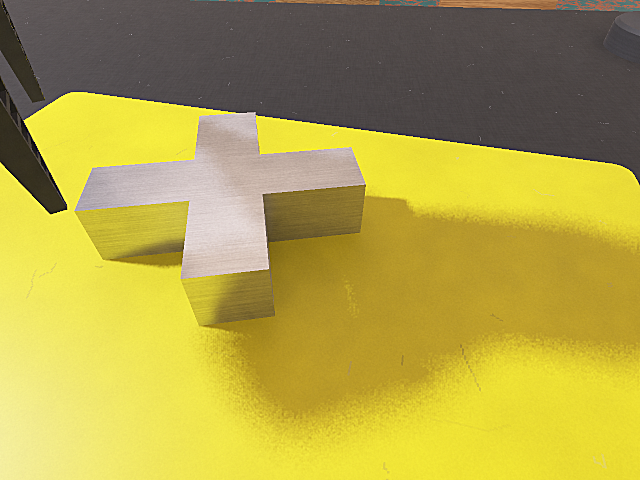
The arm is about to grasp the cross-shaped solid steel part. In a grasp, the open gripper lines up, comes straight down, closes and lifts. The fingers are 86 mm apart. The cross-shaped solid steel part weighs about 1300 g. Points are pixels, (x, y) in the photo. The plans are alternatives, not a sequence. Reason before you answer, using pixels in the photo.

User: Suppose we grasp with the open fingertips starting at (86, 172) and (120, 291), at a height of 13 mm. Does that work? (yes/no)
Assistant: Way in: clear.
The fingers overlap it by 16 mm from their tips.
They meet a corner or a slope.
That's too steep for friction to hold.
Answer: no

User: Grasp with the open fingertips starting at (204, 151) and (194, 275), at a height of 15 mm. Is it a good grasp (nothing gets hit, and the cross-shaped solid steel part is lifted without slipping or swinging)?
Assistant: Way in: a finger hits the cross-shaped solid steel part at (197, 128).
Answer: No.
